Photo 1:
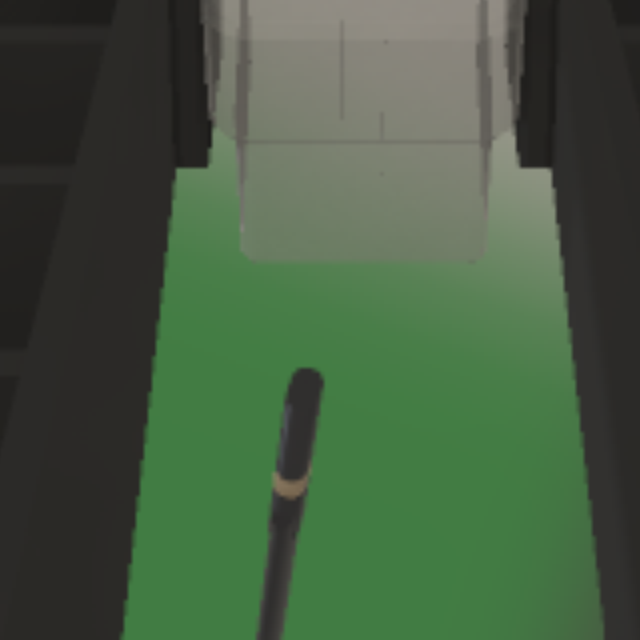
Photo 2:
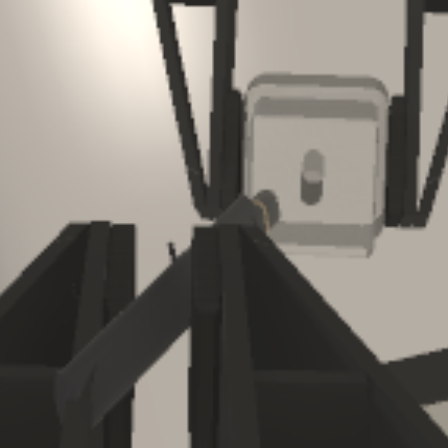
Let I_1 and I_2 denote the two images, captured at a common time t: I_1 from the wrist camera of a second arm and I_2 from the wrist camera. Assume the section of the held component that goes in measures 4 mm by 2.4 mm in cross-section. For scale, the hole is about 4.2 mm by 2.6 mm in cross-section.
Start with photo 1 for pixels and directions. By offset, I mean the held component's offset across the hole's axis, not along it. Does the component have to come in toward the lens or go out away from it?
out

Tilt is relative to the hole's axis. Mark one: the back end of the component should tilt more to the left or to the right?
right

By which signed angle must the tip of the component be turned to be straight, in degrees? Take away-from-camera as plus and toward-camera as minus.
-4°

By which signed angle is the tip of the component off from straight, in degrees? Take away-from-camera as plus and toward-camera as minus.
+4°

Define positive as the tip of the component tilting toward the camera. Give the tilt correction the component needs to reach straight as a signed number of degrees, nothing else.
4

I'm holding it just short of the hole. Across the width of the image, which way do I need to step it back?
To the right.
